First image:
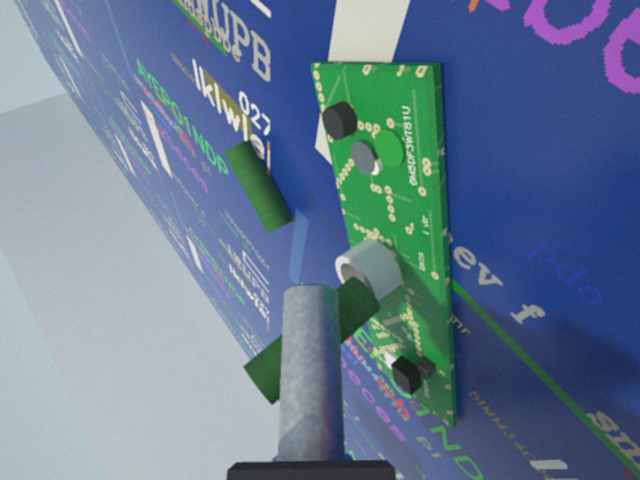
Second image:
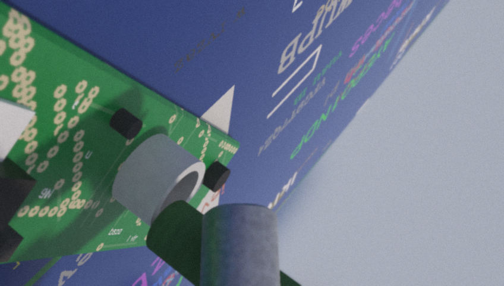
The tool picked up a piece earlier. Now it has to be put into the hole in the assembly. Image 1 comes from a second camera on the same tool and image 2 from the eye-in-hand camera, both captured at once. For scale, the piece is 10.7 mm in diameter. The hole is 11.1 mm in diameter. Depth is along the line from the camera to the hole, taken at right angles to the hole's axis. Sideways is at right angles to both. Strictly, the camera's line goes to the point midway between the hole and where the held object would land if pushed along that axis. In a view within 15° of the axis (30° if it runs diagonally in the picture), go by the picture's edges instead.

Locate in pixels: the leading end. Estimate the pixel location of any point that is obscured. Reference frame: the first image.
(365, 293)
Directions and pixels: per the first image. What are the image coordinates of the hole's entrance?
(354, 281)
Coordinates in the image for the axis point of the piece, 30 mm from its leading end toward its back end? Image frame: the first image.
(267, 377)
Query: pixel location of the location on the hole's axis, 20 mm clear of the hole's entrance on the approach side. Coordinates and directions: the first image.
(291, 326)
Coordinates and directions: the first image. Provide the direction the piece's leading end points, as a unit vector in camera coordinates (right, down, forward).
[0.76, -0.59, 0.27]
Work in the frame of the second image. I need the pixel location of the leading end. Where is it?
(167, 225)
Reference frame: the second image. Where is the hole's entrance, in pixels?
(179, 195)
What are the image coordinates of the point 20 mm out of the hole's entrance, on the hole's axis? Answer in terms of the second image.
(266, 262)
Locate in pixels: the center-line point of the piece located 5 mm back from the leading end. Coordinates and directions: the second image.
(187, 240)
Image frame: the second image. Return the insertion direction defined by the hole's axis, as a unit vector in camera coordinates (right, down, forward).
[-0.80, -0.55, 0.25]
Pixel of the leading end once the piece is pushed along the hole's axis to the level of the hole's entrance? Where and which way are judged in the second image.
(162, 220)
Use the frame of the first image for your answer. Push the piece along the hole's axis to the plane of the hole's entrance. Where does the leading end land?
(368, 290)
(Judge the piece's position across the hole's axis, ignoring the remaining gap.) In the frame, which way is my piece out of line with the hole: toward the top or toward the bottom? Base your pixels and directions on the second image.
bottom
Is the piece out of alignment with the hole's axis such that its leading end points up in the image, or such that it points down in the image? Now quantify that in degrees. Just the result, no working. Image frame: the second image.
Down, 1°
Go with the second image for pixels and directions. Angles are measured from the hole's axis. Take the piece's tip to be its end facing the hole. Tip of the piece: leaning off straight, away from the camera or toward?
Away
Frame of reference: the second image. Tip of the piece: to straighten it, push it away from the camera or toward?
Toward
